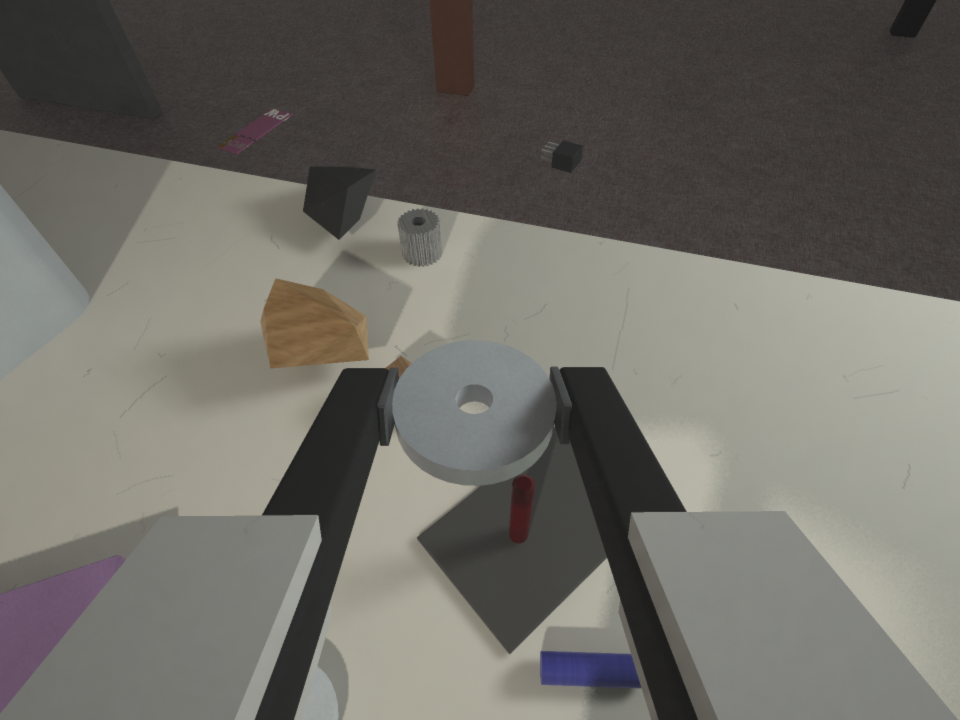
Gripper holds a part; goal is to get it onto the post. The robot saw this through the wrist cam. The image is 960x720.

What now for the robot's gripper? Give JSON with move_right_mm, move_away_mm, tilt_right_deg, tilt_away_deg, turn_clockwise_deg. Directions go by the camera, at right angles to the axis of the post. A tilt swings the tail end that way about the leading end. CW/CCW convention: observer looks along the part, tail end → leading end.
{"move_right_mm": 14.3, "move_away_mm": 3.1, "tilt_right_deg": -1, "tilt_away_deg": -4, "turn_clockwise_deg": 0}
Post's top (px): (523, 483)
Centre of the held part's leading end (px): (474, 415)
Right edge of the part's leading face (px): (553, 419)
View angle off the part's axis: 36°
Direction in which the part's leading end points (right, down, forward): [0.00, 0.67, 0.74]
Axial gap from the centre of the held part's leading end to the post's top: 43.6 mm
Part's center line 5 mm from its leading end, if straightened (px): (474, 404)
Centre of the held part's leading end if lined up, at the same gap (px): (531, 407)
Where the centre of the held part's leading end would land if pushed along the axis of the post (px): (477, 490)
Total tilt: 4°
